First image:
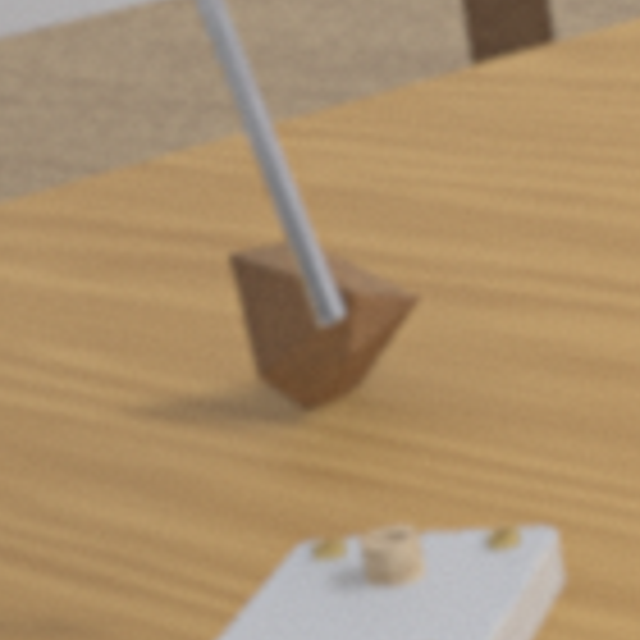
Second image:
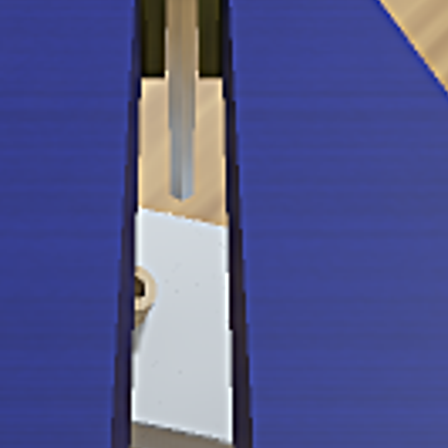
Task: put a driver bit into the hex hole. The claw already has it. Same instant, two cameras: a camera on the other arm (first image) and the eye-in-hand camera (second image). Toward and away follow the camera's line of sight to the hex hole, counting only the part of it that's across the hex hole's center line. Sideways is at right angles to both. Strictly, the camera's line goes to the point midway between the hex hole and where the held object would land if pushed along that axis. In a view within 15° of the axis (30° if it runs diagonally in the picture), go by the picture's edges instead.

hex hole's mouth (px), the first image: (389, 537)
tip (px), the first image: (332, 322)
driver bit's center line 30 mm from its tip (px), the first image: (231, 61)
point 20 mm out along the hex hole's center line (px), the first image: (358, 366)
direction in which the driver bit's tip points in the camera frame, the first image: [0.35, 0.93, 0.07]
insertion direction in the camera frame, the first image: [0.12, 0.93, 0.36]
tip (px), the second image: (181, 189)
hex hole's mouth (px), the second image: (132, 286)
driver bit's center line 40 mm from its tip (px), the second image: (181, 48)
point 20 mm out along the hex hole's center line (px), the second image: (172, 199)
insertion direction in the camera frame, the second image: [-0.26, 0.71, 0.65]
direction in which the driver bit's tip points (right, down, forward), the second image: [0.00, 0.53, 0.85]
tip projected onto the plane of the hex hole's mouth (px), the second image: (130, 300)
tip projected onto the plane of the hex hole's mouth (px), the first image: (371, 538)
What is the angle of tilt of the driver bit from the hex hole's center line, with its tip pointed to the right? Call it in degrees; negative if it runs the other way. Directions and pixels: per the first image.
11
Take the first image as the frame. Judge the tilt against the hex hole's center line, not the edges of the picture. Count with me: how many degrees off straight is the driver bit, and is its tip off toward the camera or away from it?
19 degrees, toward the camera.
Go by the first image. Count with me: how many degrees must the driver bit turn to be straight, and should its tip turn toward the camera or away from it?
19 degrees, away from the camera.
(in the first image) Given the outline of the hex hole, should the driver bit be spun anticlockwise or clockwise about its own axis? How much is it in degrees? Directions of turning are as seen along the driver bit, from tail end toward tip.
Can't tell exactly from this view: somewhere between 15° clockwise and 21° anticlockwise. I'd look again from closer, or from another side.
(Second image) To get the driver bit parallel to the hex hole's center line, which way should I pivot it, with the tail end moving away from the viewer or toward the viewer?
away
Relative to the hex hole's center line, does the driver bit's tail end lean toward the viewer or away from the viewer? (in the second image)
toward
